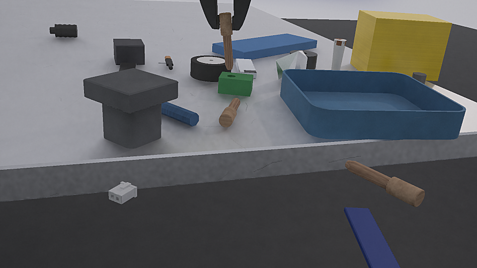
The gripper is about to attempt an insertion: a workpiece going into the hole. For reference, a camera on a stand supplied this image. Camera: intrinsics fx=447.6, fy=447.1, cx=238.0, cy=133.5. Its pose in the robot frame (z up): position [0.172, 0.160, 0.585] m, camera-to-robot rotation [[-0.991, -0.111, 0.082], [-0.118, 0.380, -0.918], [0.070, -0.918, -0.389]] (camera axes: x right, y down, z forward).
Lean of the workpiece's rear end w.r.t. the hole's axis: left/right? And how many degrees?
8° left
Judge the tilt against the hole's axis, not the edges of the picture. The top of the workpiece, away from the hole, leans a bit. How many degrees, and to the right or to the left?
8° to the left
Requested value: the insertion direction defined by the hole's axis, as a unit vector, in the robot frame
[0.00, 0.00, -1.00]
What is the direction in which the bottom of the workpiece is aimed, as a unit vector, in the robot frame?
[-0.14, -0.01, -0.99]
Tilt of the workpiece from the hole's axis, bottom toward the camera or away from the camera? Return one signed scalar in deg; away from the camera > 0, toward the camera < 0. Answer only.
0
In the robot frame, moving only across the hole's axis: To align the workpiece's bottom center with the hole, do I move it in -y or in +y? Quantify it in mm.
Unclear from this view: probably between 11.0 mm -y and 6.0 mm +y. A closer look or another angle would help.
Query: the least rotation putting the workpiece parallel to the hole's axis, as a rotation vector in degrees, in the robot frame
[1, -8, 0]
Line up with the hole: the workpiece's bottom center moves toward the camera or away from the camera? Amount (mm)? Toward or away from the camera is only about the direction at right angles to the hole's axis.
Unclear from this view: probably between 0.0 mm and 18.0 mm away. A closer look or another angle would help.
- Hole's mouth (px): x=231, y=76
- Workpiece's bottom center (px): x=229, y=69
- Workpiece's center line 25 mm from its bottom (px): x=227, y=47
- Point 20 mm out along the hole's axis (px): x=232, y=59
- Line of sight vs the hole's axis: 74°
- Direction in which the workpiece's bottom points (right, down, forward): [0.07, 0.92, 0.39]
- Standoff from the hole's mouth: 9.4 mm
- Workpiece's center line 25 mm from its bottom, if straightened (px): x=231, y=47
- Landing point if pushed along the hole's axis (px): x=229, y=77
